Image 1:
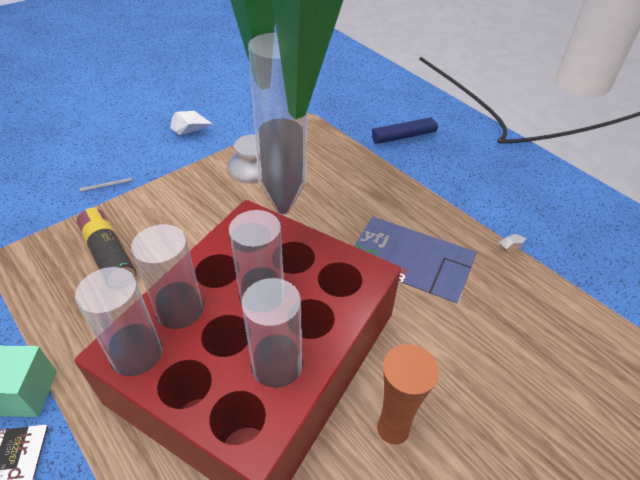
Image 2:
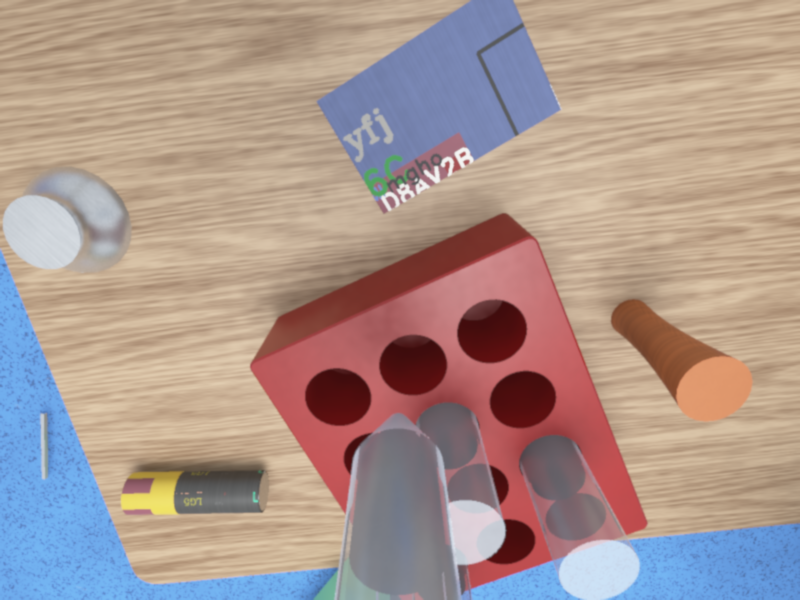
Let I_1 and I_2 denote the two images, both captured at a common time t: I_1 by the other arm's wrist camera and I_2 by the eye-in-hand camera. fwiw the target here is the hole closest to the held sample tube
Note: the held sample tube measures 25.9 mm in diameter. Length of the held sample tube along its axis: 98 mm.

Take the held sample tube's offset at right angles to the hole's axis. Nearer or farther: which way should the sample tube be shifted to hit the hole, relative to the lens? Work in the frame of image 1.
Nearer
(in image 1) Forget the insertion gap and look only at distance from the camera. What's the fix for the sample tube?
Move it toward the camera.
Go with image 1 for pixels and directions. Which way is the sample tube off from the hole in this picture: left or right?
left
